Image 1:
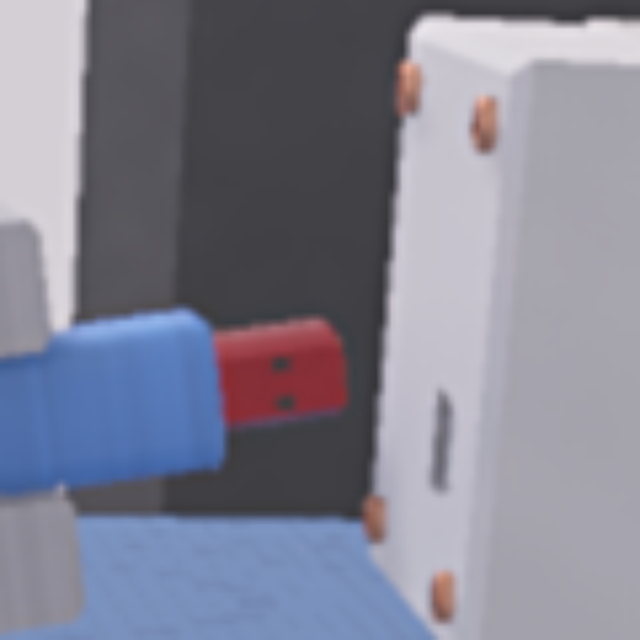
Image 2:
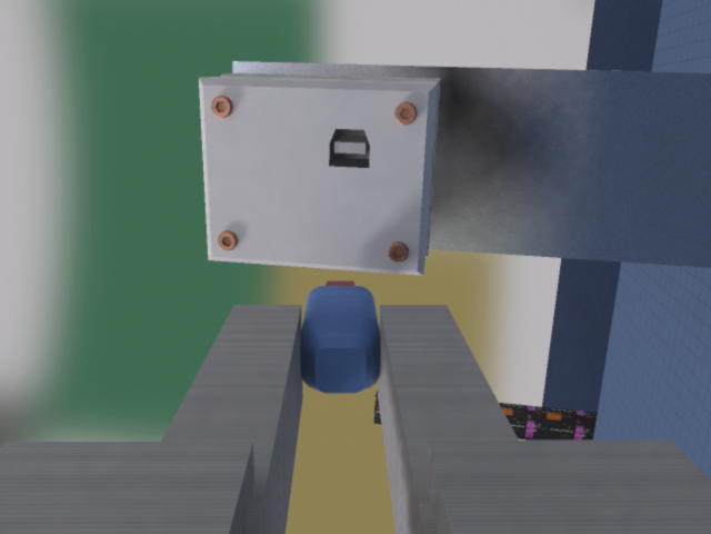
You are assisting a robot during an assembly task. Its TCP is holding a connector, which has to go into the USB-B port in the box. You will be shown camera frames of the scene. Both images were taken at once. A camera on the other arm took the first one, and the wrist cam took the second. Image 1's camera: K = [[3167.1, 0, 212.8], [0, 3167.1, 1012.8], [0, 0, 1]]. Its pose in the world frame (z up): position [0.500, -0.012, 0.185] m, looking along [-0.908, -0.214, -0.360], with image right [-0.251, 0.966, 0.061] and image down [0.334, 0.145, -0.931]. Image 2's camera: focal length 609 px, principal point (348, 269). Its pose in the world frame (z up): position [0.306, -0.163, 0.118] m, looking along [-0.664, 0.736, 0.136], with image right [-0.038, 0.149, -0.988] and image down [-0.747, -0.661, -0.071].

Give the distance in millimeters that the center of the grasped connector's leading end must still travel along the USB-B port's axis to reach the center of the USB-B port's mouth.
3.4 mm

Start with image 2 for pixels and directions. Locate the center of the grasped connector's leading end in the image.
(340, 296)

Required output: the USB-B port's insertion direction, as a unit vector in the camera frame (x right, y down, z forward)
[0.15, -0.32, 0.94]

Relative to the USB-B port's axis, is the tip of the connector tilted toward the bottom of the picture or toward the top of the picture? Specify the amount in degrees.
4 degrees down

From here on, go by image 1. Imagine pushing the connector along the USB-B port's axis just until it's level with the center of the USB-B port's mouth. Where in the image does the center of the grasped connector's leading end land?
(371, 370)

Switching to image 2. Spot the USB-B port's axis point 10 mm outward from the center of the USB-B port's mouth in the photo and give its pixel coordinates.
(341, 155)

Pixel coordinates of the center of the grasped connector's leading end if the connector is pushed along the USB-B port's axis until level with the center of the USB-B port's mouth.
(343, 291)

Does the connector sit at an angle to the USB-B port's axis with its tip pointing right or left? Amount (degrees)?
9 degrees left

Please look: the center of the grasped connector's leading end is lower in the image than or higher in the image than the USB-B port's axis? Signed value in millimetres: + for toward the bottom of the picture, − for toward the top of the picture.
31.0

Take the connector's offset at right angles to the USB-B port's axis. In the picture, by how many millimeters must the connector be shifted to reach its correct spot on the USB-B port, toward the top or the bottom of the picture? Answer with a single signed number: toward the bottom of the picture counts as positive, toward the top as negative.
-31.0 mm

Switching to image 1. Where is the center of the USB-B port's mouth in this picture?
(443, 445)

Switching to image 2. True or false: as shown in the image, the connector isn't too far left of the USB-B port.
False

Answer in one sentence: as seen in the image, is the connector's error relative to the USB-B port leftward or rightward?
Its error is leftward.

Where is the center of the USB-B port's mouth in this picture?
(349, 148)

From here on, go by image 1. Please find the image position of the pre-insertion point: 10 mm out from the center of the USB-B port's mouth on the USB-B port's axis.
(323, 441)

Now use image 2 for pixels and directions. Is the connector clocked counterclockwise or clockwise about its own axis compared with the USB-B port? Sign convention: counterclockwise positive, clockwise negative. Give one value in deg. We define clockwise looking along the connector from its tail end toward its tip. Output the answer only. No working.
1

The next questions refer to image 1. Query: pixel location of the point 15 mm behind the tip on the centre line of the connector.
(174, 392)

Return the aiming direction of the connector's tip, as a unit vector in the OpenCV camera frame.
[0.97, -0.17, 0.16]

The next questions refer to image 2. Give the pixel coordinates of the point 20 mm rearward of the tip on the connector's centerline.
(340, 330)

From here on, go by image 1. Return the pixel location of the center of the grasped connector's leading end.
(334, 368)

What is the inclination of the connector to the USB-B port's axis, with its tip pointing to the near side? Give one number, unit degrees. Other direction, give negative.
-2

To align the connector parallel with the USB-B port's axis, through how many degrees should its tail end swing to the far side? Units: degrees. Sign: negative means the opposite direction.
2

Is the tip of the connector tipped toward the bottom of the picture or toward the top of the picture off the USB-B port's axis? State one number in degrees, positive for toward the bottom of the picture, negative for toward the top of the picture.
-10
